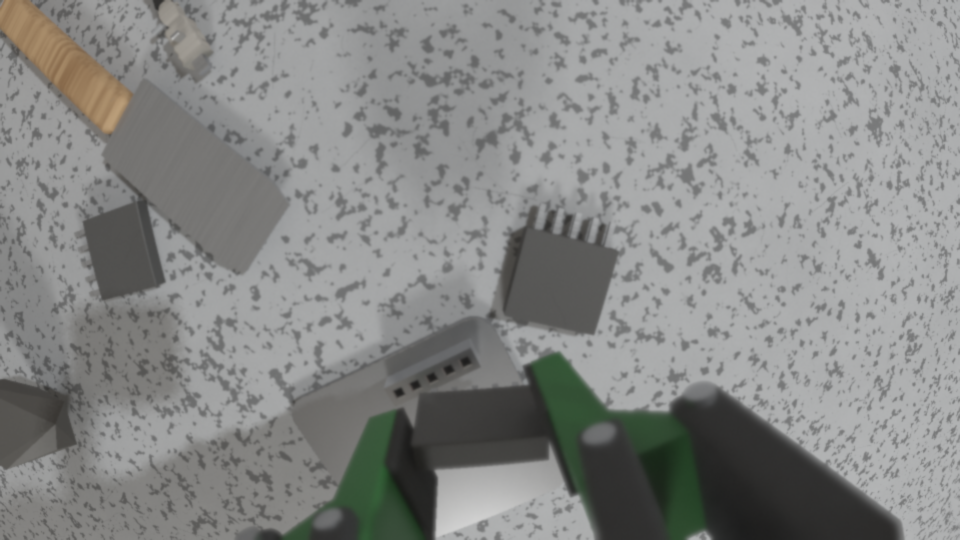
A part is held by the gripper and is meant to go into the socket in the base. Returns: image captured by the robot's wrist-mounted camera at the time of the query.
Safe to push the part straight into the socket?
Not yet. Roll the part 23° counterclockwise, as seen from its tail end. Move the part 1.12 cm left and 0.14 cm farther from the camera. Then push it straight in.
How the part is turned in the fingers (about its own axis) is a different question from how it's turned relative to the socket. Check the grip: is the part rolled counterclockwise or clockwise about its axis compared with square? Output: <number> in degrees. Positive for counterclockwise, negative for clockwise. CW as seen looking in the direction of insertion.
-17
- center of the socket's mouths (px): (431,378)
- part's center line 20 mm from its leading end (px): (478,425)
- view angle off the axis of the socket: 23°
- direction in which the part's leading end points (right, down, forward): [-0.05, -0.18, 0.98]
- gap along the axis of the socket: 0.92 cm
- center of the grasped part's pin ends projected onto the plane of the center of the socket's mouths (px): (473,374)
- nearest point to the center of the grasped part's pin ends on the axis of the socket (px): (430,392)
